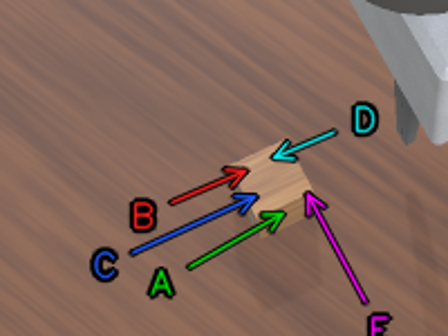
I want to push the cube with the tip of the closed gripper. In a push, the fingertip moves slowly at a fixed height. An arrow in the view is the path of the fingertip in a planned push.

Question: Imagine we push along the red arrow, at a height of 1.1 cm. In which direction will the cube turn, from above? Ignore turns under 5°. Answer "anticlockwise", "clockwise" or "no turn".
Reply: clockwise
